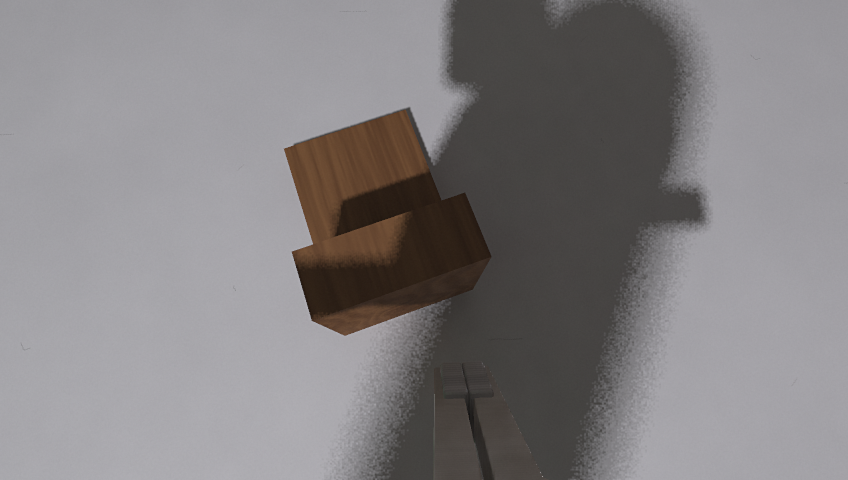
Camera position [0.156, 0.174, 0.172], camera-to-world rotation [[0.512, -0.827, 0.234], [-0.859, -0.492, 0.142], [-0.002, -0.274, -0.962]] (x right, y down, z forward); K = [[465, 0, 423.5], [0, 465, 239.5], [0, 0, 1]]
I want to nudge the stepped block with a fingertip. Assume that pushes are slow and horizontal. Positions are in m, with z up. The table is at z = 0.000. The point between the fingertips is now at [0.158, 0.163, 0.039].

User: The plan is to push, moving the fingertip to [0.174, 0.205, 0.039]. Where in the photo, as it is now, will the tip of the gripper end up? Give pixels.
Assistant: [366, 259]

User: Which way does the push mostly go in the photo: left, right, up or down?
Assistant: up

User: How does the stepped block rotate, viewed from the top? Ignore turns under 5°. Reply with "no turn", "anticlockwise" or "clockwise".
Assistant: clockwise

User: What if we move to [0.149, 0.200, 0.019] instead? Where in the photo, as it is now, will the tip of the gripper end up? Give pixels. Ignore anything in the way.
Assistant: [343, 346]

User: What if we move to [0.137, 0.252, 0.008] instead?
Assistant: [206, 301]

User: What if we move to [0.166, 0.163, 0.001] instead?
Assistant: [464, 363]

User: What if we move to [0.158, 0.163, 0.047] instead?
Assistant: [464, 385]

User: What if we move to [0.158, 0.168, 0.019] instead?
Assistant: [444, 375]

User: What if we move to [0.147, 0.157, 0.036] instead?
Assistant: [461, 432]

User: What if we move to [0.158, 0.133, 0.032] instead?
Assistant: [553, 441]
